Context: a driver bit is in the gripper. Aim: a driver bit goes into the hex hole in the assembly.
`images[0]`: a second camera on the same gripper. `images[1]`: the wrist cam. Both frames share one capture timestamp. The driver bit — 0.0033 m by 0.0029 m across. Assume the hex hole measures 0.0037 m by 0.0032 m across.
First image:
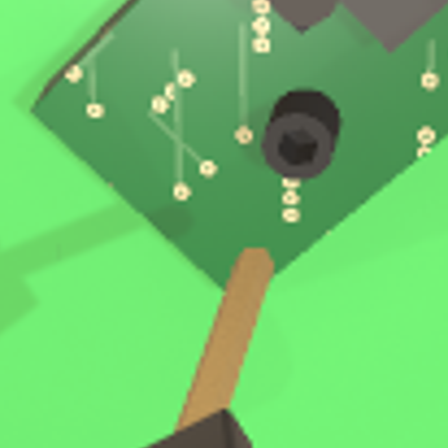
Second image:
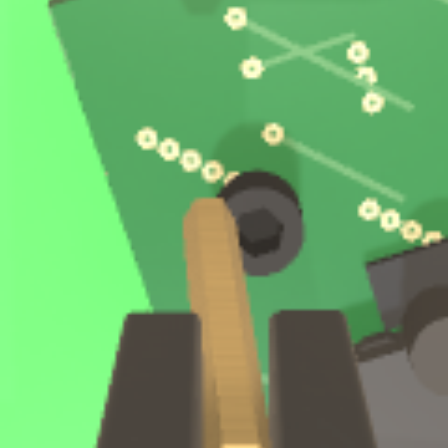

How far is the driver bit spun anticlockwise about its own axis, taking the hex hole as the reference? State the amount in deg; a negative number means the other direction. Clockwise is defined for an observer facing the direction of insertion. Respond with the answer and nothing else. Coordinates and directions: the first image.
-17

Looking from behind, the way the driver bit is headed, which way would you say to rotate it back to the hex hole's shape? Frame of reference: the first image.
Counterclockwise.

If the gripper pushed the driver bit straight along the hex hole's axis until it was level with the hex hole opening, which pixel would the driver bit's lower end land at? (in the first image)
(275, 197)

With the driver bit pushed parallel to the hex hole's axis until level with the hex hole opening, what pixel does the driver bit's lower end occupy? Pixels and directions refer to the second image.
(207, 176)

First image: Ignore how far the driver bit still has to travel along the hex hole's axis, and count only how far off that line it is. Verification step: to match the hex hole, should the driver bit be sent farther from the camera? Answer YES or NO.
NO

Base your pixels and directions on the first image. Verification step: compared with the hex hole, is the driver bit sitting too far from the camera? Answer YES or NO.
YES

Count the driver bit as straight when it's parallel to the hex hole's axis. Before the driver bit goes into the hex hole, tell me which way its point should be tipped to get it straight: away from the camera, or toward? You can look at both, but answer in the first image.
Toward

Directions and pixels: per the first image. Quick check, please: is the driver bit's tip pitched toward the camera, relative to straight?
No

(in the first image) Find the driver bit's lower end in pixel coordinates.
(255, 262)

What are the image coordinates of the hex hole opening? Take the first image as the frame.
(297, 147)

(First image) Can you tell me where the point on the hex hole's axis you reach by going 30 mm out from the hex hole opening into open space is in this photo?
(238, 337)

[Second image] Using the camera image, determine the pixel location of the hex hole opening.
(258, 232)

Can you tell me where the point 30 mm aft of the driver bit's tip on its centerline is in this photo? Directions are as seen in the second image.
(229, 381)

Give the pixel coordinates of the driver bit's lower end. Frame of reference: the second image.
(208, 219)

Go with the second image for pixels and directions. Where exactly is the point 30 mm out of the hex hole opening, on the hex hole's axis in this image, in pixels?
(271, 374)

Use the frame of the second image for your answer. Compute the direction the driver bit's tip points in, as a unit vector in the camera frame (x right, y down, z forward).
[-0.04, -0.39, 0.92]

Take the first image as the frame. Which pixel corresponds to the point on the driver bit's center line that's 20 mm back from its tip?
(211, 391)

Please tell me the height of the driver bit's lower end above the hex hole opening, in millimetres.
11.2 mm

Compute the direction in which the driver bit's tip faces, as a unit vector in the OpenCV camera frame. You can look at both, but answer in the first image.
[0.20, -0.61, 0.76]

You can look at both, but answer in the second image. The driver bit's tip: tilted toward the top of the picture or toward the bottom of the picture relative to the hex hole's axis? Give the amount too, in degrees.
up, 1°
